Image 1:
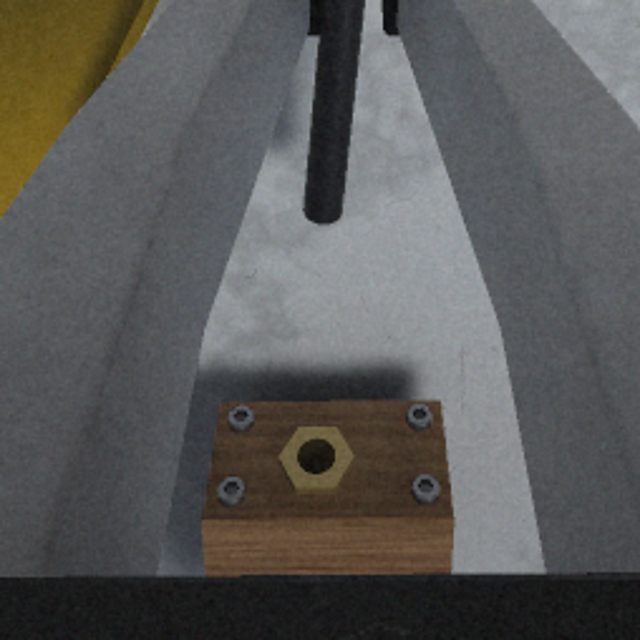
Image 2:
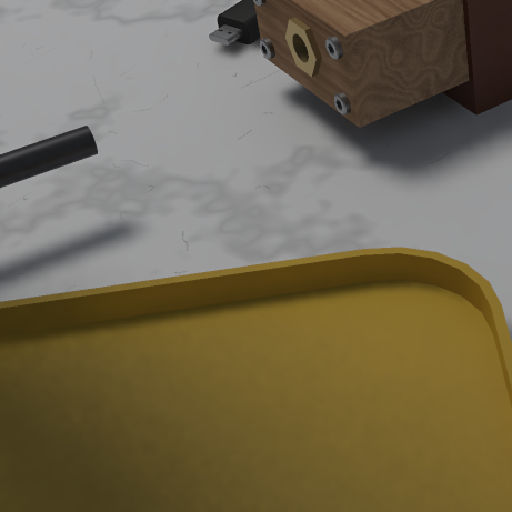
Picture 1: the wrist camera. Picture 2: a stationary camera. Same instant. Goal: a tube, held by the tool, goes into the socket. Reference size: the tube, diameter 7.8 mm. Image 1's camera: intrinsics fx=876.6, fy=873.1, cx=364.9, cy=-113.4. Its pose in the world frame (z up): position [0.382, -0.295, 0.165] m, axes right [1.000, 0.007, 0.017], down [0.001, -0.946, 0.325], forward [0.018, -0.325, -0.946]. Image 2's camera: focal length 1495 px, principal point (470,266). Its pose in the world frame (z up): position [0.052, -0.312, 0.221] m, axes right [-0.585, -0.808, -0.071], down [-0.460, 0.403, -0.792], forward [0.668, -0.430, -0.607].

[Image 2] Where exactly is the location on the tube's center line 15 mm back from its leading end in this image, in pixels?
(34,159)
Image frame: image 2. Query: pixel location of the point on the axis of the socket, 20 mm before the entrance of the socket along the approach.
(235,74)
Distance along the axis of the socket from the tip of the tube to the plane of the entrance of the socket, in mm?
61.5 mm
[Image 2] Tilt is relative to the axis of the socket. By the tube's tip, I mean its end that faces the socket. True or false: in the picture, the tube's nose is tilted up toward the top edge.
False
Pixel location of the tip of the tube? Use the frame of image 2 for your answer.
(91,139)
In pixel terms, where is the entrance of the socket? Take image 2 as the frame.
(300,48)
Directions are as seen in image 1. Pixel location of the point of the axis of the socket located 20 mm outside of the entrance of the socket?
(315,385)
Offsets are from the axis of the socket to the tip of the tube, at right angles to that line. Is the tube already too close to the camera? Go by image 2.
No
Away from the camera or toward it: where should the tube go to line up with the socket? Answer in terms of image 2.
Toward it
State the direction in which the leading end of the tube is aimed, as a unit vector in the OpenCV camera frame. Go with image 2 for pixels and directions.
[0.86, -0.36, 0.37]
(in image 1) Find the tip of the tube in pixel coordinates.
(322,210)
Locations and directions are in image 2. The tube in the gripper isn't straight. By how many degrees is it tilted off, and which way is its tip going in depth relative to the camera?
4°, tip toward the camera
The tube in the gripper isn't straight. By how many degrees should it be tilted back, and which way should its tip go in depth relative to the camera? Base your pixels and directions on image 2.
4°, tip away from the camera
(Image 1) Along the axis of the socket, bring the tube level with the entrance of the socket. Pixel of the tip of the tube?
(325,441)
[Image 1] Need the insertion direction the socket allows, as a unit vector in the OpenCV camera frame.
[-0.01, 0.95, 0.32]
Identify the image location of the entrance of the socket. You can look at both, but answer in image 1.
(316,456)
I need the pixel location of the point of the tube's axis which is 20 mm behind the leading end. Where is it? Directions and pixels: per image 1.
(331,124)
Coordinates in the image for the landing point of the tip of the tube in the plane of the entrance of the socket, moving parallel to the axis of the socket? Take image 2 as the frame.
(298,57)
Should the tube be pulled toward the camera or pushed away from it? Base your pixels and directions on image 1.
pulled
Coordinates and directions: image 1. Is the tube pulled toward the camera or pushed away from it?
pushed
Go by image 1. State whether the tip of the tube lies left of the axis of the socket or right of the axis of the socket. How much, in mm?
1.9 mm right
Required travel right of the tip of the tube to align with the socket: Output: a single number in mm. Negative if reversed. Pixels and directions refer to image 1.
-1.9
